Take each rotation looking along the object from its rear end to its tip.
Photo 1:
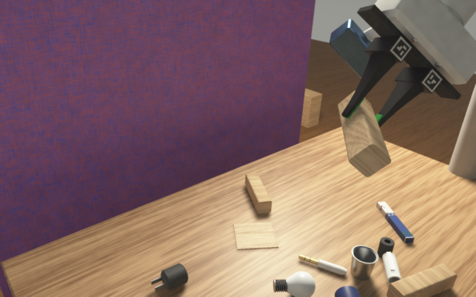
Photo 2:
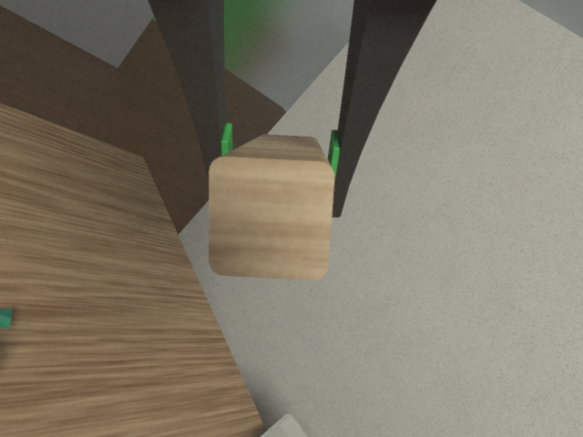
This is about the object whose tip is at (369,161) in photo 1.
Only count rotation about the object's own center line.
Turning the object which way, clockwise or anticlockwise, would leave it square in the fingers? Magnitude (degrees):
Clockwise, 1 degree
